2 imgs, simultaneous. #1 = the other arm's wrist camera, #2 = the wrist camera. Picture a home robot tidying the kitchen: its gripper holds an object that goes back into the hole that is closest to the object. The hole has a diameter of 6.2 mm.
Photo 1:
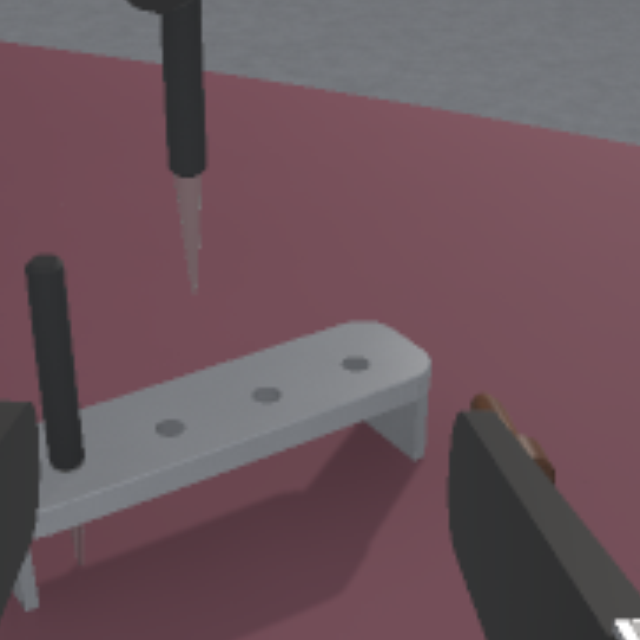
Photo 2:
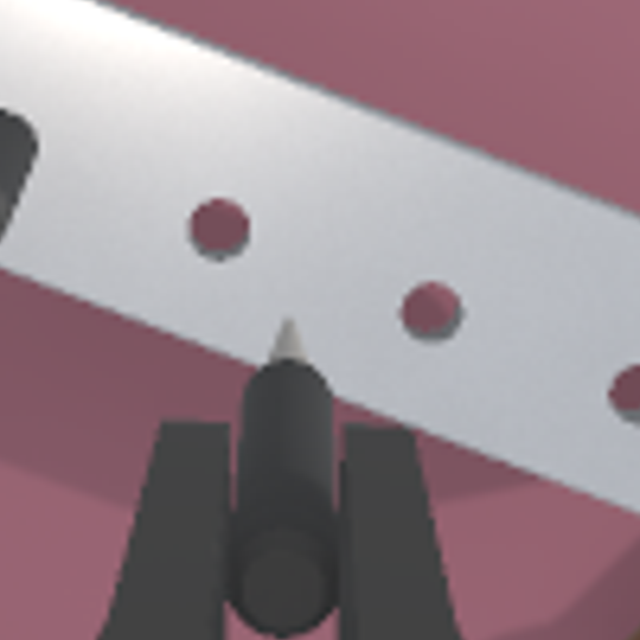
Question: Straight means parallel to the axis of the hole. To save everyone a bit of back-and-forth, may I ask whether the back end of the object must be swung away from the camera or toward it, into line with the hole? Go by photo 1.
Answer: Away
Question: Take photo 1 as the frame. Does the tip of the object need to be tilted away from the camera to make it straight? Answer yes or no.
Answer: no
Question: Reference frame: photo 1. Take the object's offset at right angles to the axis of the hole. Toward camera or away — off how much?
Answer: 2 mm away from the camera.
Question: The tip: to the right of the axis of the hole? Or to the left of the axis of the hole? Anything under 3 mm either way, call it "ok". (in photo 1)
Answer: right
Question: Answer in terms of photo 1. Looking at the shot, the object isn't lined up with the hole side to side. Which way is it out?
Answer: Right
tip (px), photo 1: (194, 291)
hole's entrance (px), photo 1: (170, 428)
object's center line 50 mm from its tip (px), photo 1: (181, 41)
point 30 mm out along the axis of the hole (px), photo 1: (161, 294)
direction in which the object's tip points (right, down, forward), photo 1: [0.01, 0.85, 0.52]
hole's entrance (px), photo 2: (219, 229)
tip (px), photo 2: (289, 323)
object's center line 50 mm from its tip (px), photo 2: (285, 496)
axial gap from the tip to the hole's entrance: 29 mm
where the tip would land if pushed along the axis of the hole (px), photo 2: (276, 263)
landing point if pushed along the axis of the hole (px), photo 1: (200, 420)
